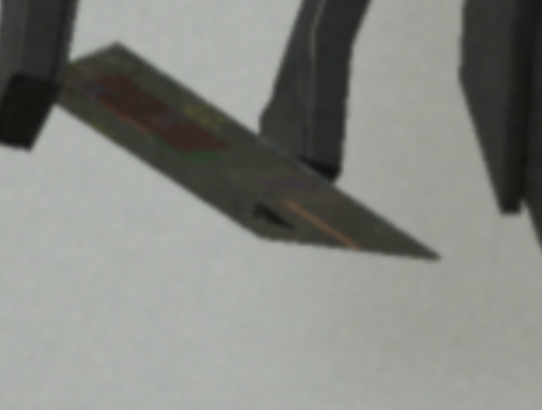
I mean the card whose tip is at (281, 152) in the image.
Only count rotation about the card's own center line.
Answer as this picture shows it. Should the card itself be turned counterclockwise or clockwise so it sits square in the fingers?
counterclockwise
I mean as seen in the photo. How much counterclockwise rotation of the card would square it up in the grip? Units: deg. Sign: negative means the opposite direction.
17
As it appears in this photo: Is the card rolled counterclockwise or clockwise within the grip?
clockwise
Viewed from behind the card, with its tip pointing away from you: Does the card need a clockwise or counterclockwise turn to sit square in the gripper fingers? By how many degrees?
clockwise, 17°
